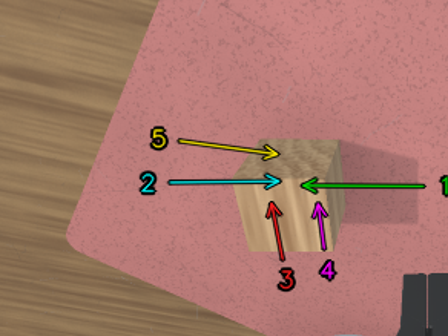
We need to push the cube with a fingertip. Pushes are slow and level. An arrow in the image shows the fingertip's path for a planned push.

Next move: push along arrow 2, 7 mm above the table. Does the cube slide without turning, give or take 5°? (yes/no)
yes
